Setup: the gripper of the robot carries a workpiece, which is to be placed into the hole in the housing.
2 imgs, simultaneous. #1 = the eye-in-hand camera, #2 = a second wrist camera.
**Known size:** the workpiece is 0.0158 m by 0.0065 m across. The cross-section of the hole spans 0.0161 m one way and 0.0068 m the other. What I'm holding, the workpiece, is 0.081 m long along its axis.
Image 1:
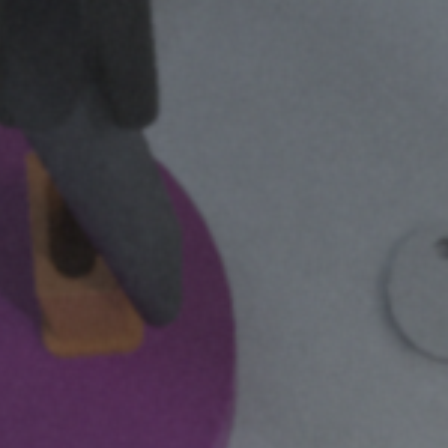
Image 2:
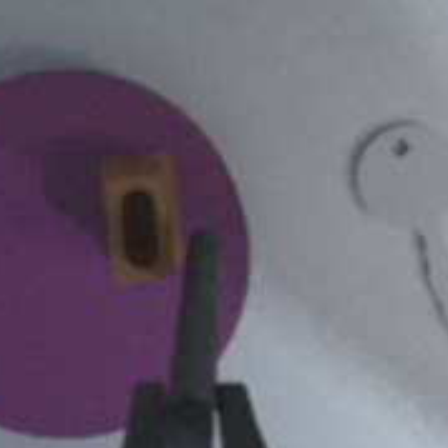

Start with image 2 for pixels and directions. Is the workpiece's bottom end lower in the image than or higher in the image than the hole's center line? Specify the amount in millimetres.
7 mm lower

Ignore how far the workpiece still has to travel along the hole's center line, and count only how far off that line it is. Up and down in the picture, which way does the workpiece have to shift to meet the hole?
Up

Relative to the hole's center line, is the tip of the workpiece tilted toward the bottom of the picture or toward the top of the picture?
up

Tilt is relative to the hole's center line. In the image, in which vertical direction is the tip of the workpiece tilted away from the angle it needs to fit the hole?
Up

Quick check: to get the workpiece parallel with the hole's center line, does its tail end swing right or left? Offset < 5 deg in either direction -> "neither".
neither

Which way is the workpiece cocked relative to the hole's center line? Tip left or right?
right

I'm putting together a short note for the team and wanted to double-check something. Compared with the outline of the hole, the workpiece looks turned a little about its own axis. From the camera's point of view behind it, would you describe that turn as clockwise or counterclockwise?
Clockwise

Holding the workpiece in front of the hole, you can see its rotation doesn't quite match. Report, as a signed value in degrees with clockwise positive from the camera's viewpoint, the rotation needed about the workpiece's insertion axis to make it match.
-6 degrees
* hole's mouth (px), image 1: (71, 220)
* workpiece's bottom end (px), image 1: (158, 270)
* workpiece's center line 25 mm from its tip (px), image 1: (134, 220)
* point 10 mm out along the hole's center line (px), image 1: (61, 191)
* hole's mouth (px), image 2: (140, 229)
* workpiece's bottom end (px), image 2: (204, 266)
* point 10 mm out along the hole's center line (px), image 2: (138, 238)
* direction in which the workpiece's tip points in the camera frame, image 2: [0.05, -0.29, 0.95]
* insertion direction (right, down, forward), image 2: [0.00, -0.19, 0.98]
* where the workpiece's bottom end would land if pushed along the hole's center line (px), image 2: (204, 265)
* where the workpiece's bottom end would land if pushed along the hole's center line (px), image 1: (159, 272)

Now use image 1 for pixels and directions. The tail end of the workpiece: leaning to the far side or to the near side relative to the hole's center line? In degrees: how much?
5 deg to the near side

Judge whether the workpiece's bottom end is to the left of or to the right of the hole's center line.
right

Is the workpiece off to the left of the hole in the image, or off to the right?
It's off to the right.

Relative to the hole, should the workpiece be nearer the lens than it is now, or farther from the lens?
Farther

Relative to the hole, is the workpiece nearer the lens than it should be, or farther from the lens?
Nearer
